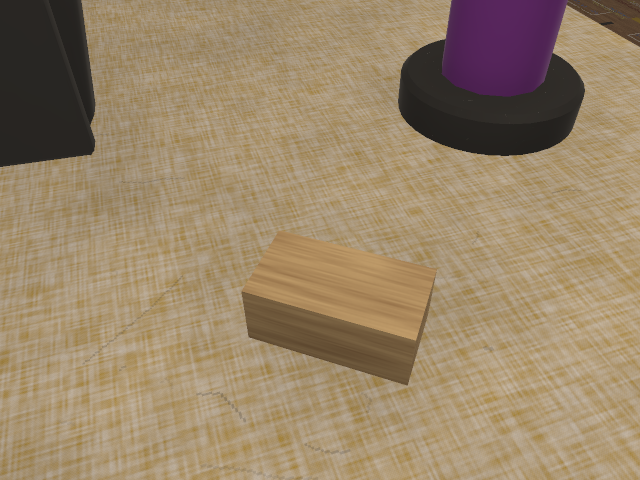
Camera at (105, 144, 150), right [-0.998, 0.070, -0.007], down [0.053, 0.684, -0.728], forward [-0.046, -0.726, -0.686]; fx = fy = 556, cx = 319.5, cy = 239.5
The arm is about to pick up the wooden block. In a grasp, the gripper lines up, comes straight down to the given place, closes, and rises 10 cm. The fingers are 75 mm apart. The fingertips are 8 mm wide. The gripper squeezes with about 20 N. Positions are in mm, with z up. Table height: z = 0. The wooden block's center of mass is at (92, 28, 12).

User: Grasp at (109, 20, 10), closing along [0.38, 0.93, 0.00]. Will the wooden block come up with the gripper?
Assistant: Yes.
